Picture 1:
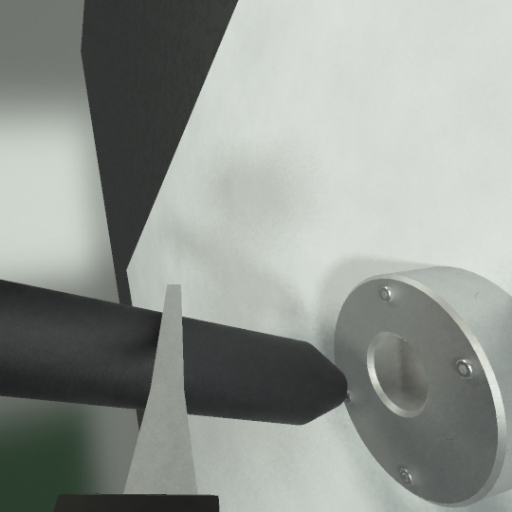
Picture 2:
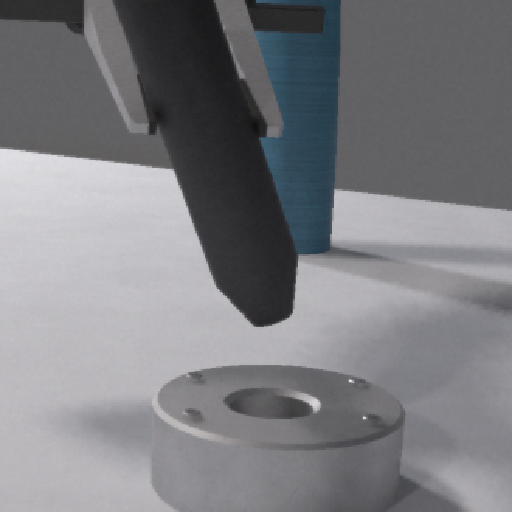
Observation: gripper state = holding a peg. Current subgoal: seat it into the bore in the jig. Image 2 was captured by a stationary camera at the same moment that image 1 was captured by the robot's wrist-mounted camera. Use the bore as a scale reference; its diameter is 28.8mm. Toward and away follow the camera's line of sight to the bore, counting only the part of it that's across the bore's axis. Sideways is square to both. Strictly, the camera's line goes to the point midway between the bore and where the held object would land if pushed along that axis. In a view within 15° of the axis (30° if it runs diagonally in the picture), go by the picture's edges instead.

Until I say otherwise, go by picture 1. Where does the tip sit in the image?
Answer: (333, 387)
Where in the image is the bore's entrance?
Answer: (394, 373)
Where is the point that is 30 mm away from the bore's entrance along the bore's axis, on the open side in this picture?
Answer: (330, 388)
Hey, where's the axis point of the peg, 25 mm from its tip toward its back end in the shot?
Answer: (280, 379)
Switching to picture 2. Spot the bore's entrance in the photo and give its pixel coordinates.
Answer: (272, 402)
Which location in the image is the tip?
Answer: (272, 317)
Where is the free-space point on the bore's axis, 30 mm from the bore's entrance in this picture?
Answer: (276, 316)
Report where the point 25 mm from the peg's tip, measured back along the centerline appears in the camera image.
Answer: (248, 247)
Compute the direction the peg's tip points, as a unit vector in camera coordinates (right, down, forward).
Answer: [0.32, 0.88, 0.34]
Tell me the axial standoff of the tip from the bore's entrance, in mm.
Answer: 29.3
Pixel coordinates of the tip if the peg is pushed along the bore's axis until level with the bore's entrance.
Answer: (268, 402)
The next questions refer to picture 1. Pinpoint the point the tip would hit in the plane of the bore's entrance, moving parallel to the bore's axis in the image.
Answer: (396, 372)
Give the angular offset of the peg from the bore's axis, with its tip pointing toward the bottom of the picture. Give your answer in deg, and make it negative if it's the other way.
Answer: +15
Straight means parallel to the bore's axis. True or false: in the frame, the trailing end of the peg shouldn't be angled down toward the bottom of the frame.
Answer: False
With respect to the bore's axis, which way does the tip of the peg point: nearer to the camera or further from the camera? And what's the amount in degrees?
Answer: 16° further
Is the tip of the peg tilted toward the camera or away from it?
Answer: away
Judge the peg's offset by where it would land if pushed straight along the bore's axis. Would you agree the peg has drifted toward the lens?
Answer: Yes
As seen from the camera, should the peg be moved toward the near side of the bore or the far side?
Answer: far
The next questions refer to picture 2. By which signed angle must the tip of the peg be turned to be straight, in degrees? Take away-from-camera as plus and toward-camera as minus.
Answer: -5°
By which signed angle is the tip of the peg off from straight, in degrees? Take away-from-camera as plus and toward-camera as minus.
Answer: +5°
